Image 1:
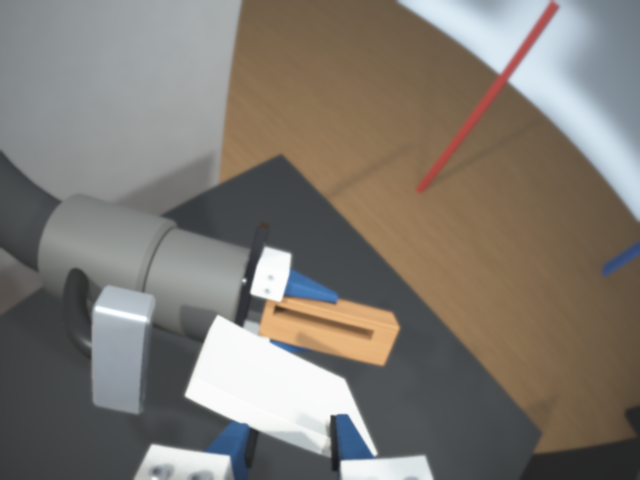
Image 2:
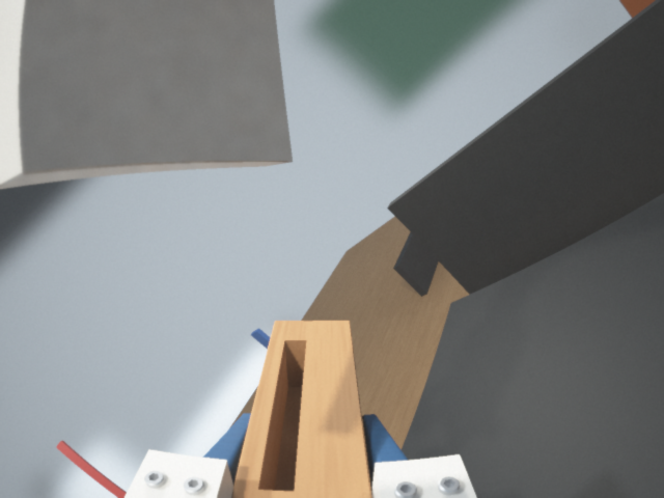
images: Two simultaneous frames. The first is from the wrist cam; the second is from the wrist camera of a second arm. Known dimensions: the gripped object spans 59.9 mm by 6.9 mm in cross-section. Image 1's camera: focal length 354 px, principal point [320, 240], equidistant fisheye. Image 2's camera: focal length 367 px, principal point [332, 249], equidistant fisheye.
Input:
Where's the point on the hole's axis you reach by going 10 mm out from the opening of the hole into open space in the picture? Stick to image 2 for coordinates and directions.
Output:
[285, 368]
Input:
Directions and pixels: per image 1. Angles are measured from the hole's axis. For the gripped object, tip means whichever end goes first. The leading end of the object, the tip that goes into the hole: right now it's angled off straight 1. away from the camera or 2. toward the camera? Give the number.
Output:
1
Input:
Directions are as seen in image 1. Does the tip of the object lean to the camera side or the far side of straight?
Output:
It leans to the far side, by 5°.
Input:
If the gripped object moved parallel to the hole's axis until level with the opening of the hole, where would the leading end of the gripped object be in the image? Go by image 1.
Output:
[289, 300]
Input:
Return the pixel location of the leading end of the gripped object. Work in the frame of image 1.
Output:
[279, 356]
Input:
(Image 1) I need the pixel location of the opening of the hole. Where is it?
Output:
[323, 323]
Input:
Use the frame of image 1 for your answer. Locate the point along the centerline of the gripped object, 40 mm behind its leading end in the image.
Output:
[285, 412]
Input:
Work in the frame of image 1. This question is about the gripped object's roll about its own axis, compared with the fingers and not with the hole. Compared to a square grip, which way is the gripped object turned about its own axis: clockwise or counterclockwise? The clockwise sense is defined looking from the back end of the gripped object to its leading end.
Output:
Clockwise
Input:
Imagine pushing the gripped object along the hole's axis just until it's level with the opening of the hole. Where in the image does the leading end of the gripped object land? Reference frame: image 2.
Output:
[240, 463]
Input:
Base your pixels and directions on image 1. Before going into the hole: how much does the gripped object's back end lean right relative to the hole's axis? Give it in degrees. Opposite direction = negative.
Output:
7
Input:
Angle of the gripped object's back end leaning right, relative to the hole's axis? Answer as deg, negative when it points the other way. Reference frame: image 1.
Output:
7
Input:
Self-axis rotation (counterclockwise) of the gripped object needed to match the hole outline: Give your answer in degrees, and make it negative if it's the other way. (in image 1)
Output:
16
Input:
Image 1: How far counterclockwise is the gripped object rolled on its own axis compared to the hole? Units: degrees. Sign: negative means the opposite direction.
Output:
-16
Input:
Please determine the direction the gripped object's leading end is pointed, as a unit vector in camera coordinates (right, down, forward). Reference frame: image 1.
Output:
[-0.15, -0.13, 0.98]
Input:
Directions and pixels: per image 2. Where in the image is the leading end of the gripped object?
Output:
[197, 166]
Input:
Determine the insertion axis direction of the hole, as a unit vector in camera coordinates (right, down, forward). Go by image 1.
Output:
[-0.02, -0.22, 0.98]
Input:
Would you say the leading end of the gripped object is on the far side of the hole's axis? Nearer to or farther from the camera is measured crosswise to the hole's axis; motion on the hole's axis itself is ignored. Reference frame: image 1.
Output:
No
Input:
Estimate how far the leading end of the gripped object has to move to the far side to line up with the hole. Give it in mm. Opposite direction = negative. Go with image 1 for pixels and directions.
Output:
13.4
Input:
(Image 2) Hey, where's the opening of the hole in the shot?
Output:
[287, 398]
